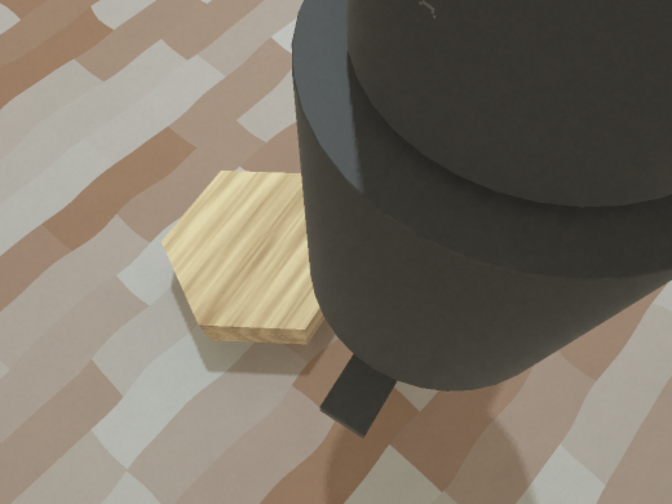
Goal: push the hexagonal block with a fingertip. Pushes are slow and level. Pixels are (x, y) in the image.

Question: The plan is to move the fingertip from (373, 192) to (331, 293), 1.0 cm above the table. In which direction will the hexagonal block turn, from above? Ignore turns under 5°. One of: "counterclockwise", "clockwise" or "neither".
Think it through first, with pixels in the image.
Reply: In the image, it goes mostly down.
The center of mass is at (263, 255).
The push's line passes right of the center of mass.
Pushing down, right of the center of mass, turns it clockwise.
Answer: clockwise
